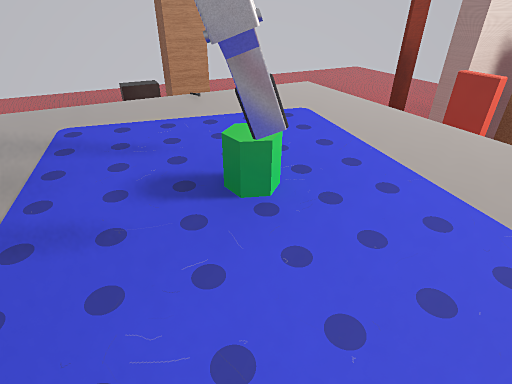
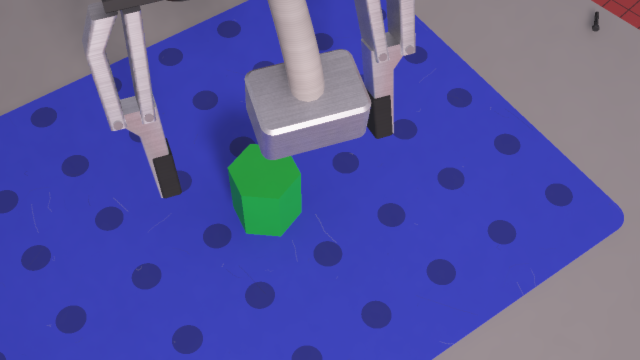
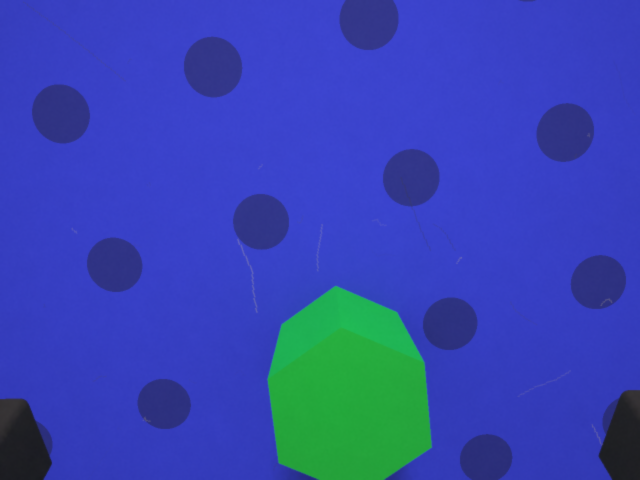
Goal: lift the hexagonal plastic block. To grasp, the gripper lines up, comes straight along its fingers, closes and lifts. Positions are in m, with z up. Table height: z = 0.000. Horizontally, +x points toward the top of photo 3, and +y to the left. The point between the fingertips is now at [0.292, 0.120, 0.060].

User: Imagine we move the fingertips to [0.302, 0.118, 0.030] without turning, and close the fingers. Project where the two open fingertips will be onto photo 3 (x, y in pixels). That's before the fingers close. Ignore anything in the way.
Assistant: [115, 331] and [550, 325]

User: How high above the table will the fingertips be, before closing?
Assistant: 0.030 m

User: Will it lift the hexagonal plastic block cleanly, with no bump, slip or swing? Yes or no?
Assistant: Yes

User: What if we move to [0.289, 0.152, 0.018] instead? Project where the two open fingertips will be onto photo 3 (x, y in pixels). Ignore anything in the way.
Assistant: [10, 361] and [400, 355]
